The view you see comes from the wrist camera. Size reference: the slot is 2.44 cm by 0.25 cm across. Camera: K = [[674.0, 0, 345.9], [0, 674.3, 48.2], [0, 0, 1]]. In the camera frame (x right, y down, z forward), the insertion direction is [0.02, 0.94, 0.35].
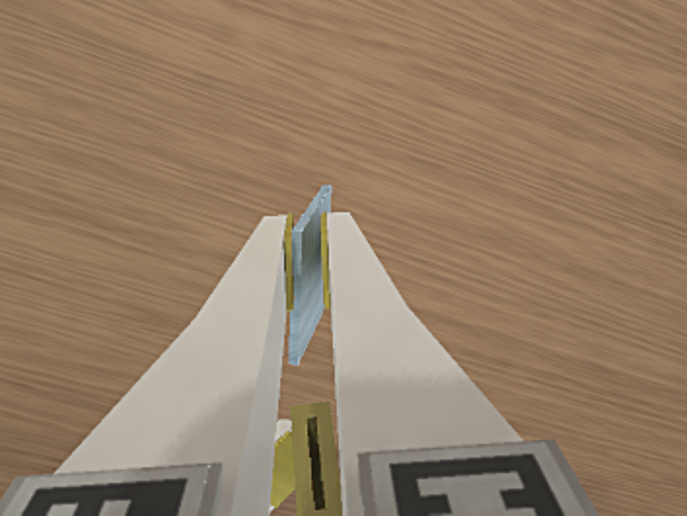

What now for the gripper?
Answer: Tilt the gripped card's tail end 4° left and 8° to the near side, pivoting on its leading end. Roll it 21° counterclockwise, as seen from its tail end. Shift the gripped card 6 mm to the near side. Then slide it straight in.
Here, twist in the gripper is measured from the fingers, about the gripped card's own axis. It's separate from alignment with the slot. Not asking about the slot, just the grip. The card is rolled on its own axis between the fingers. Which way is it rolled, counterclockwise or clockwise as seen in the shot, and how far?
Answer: Clockwise, 17°
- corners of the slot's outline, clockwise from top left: (306, 417), (315, 416), (325, 507), (314, 509)
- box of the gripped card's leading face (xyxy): [288, 302, 326, 366]
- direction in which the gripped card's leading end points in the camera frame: [-0.04, 0.98, 0.21]
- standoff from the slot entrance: 33 mm
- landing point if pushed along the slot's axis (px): (314, 436)
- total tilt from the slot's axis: 9°
